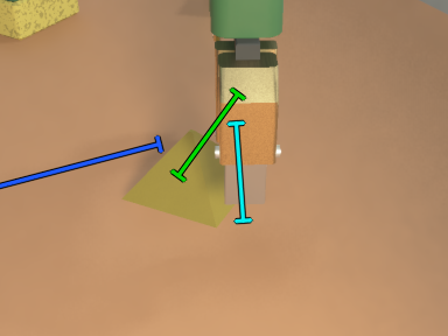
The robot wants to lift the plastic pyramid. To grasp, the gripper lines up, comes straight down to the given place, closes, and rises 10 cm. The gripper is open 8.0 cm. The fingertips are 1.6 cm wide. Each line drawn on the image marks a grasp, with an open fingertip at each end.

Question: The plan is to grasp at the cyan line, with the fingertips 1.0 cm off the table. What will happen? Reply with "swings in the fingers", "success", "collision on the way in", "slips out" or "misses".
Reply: slips out
